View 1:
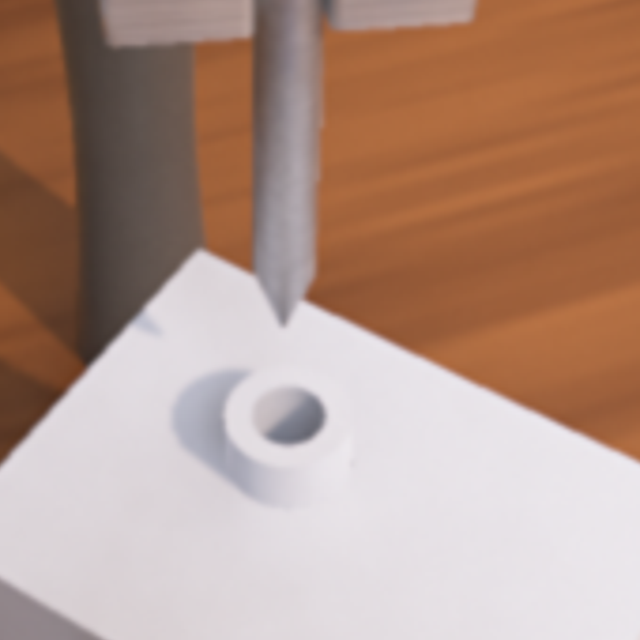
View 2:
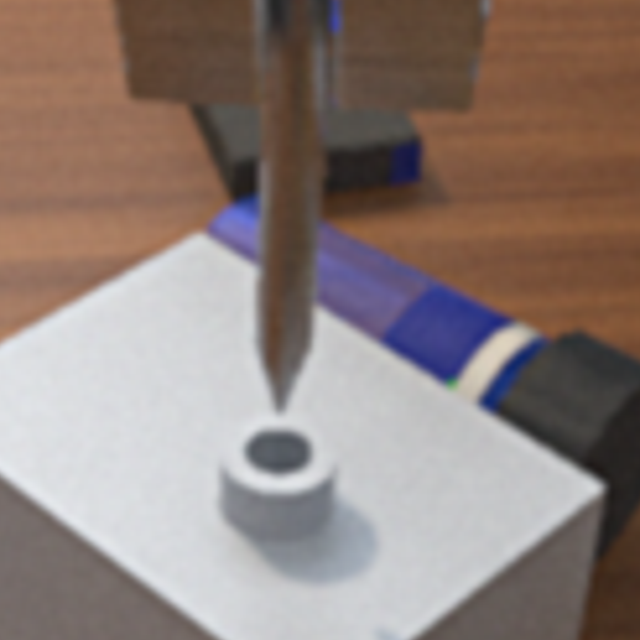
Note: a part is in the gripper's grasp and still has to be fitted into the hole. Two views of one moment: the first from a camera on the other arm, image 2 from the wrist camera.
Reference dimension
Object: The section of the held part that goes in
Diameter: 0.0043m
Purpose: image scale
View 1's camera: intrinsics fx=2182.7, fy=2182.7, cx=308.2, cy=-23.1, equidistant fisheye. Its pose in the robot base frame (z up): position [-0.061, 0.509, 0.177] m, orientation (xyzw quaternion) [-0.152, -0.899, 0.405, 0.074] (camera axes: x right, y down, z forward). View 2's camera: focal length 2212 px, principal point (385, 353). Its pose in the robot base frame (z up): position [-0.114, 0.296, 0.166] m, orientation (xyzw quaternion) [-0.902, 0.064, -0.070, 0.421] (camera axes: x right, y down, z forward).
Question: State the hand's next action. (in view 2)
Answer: Swing the part's top 3° to the near side, pivoting on its tip. Move the part 0.0031 m to the far side. Then push it straight in.
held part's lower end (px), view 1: (283, 323)
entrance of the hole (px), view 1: (288, 415)
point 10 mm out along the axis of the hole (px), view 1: (289, 327)
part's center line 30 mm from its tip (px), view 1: (288, 26)
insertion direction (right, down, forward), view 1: [-0.01, 0.75, 0.66]
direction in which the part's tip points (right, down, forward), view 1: [-0.02, 0.71, 0.70]
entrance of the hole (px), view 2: (278, 451)
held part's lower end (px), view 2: (279, 412)
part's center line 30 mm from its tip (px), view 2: (299, 54)
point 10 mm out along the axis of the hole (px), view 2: (284, 351)
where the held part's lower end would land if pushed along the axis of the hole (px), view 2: (275, 478)
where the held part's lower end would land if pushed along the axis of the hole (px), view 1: (283, 382)

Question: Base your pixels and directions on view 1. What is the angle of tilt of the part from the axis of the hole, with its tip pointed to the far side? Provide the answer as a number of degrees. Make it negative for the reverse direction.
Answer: +3

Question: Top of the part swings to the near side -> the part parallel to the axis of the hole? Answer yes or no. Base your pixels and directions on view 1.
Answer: no

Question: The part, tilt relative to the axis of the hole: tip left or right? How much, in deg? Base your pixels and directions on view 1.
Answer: left, 1°
